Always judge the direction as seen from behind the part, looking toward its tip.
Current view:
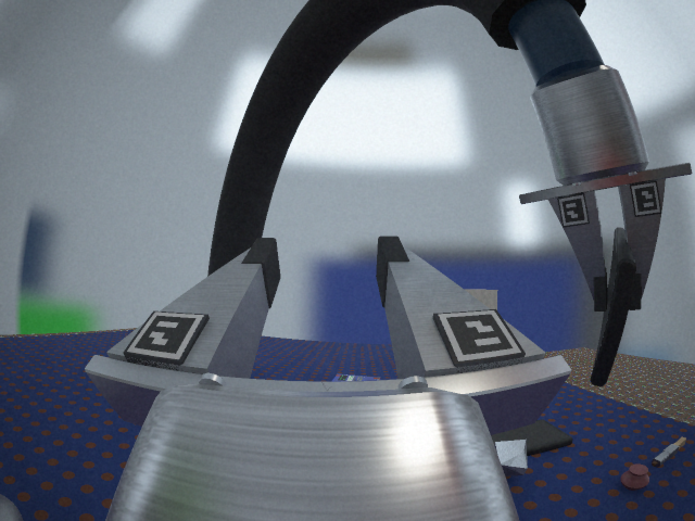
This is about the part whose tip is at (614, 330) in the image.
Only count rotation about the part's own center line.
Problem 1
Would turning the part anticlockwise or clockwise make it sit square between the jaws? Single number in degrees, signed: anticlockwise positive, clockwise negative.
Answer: -12.2
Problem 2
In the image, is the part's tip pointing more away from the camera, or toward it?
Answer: toward
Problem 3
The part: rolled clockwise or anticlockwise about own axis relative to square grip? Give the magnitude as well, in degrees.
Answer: anticlockwise, 12.2 deg
